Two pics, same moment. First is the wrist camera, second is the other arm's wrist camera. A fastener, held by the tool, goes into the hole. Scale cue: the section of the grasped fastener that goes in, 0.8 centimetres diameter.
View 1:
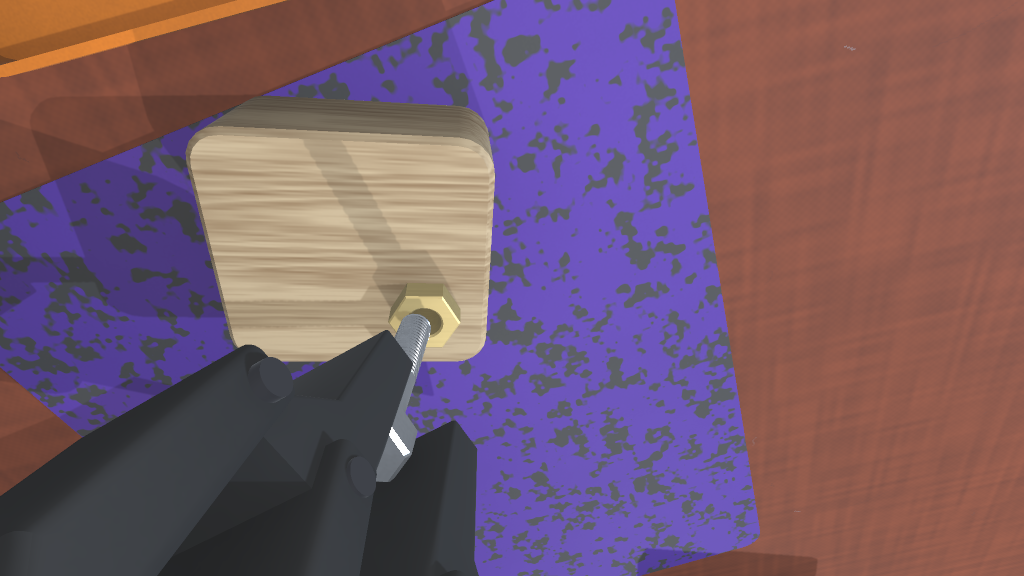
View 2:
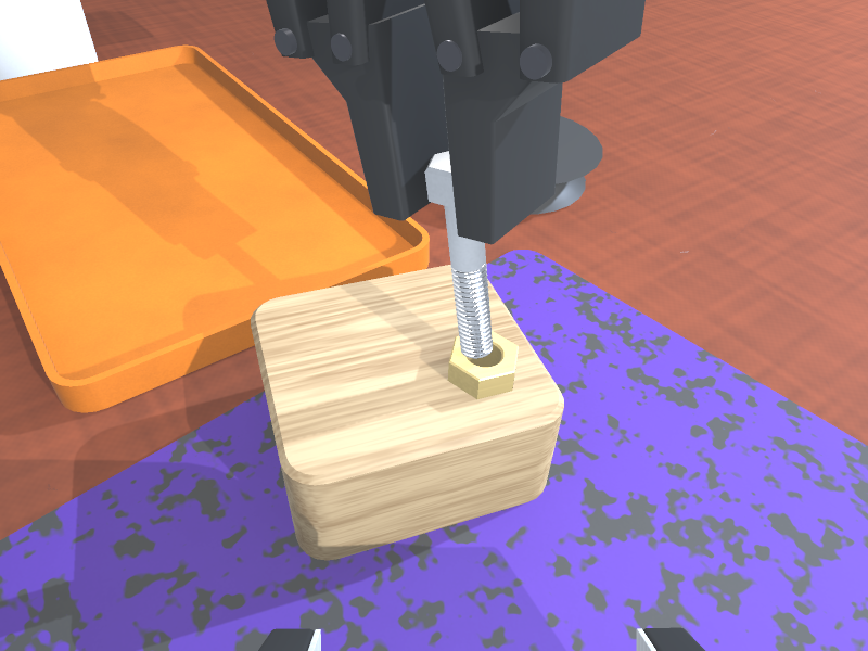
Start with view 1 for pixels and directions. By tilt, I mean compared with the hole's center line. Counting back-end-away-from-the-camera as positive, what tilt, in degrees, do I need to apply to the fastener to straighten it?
7.9 degrees
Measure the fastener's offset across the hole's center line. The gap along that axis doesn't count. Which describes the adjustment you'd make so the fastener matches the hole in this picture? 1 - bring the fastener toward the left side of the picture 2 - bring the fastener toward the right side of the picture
2
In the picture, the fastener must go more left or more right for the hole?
More right
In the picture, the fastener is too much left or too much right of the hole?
Too much left
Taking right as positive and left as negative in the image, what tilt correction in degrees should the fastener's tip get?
-6.3°
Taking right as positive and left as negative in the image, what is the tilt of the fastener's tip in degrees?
6.3°
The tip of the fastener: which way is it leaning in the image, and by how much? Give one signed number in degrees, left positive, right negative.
-6.3°
